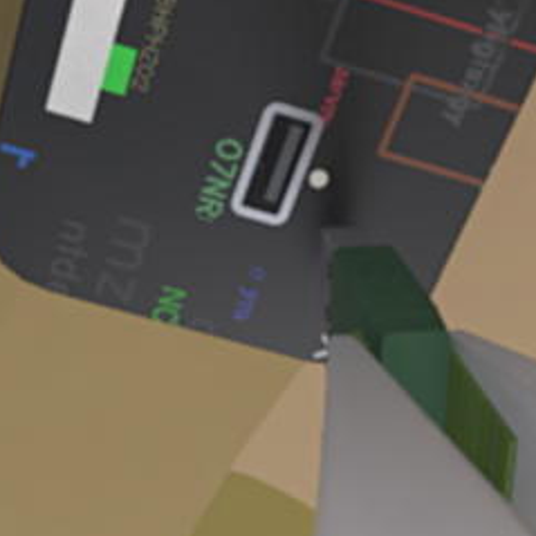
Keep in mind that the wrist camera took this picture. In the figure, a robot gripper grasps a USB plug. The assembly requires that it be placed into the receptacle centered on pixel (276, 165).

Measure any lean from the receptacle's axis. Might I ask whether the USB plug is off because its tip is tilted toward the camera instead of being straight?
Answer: No
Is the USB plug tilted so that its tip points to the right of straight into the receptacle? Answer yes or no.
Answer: no
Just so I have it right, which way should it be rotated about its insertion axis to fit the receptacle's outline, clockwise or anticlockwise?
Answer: Clockwise
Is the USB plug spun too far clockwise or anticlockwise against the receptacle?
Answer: anticlockwise
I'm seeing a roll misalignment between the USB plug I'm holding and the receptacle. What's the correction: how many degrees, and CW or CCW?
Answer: 17° CW
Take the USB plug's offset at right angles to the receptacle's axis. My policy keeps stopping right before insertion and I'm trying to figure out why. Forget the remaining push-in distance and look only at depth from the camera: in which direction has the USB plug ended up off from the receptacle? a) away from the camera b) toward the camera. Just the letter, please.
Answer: a
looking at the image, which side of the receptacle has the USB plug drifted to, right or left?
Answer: right
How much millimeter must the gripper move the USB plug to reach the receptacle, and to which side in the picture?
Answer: 6 mm to the left
